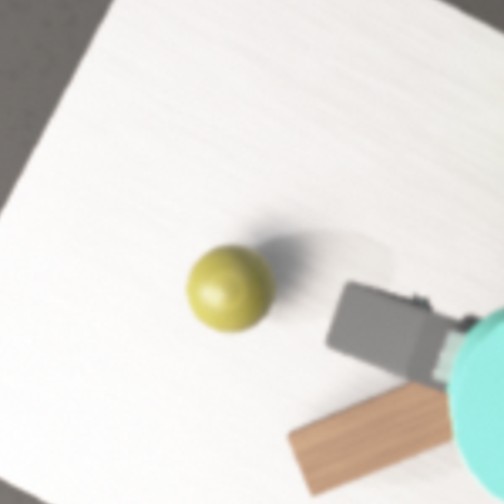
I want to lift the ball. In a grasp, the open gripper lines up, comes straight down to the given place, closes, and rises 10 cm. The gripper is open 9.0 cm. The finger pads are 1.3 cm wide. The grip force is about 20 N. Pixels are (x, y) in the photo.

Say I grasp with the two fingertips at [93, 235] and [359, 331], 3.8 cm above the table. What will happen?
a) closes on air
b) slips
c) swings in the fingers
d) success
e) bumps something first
a
